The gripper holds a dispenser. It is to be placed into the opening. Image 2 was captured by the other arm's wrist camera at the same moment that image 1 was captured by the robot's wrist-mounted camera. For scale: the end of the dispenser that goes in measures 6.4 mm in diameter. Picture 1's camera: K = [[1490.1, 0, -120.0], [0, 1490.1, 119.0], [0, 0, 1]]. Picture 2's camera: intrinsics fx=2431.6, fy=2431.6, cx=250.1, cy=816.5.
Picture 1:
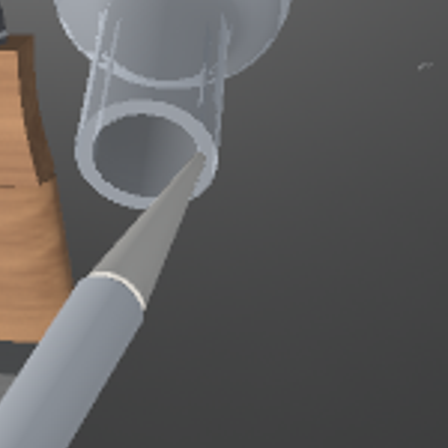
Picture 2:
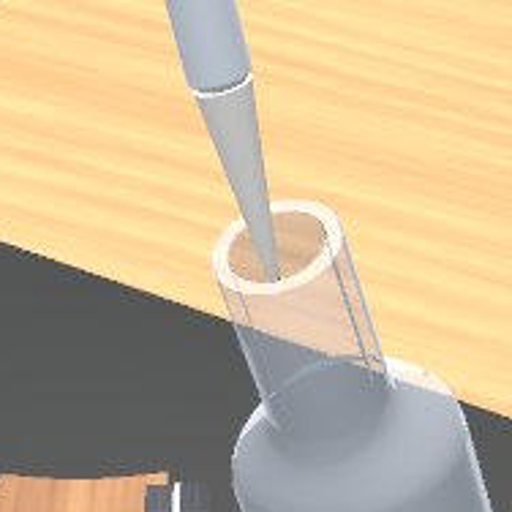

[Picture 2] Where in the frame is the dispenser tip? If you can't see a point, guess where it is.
(274, 280)

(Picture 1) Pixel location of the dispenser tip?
(201, 156)

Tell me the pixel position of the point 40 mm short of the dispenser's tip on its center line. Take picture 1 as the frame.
(31, 427)

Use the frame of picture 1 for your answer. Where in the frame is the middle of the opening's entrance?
(145, 156)

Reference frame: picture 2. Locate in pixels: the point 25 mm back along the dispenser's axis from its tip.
(215, 59)

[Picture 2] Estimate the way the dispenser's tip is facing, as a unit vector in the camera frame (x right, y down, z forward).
[0.25, 0.80, 0.55]

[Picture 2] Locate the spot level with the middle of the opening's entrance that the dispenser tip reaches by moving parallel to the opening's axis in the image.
(275, 282)

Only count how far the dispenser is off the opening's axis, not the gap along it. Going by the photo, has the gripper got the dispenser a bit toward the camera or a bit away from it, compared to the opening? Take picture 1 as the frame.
A bit toward the camera, 1.2 mm.

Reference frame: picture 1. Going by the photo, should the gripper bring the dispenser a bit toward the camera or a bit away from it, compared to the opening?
A bit away from the camera, 1.2 mm.

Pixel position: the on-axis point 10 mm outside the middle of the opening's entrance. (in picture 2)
(252, 176)

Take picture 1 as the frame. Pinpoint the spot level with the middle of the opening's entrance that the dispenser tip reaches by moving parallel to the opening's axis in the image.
(201, 154)

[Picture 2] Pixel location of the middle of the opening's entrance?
(276, 246)

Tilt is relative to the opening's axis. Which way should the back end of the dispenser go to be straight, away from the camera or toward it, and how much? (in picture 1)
Toward the camera, 4 degrees.

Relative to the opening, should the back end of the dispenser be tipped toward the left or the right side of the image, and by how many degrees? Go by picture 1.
Toward the right side, 18 degrees

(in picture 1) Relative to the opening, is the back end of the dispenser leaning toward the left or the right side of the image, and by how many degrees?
Toward the left side, 18 degrees

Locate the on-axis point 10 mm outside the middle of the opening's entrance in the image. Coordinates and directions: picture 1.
(136, 217)

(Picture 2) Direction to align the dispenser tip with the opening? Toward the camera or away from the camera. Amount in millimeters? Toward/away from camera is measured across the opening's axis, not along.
away, 5.7 mm

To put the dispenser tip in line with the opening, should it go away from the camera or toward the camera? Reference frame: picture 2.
away

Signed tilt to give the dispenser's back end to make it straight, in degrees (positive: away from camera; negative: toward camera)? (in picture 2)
-18°
